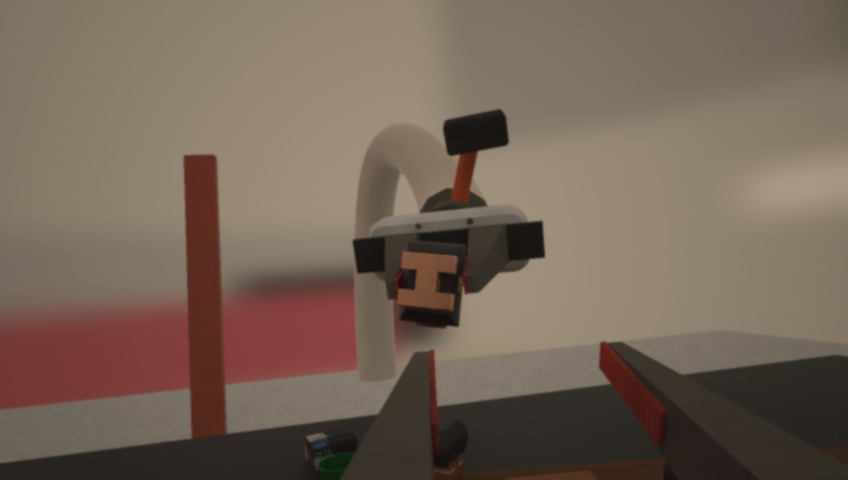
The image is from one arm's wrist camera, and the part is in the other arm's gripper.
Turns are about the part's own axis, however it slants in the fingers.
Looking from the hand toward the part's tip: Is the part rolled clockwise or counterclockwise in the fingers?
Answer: counterclockwise
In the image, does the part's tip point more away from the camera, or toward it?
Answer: toward
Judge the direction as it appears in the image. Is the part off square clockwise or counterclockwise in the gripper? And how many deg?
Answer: 10° clockwise
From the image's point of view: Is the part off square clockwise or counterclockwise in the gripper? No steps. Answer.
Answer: clockwise
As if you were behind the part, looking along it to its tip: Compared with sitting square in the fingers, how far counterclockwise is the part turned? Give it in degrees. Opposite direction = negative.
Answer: 10
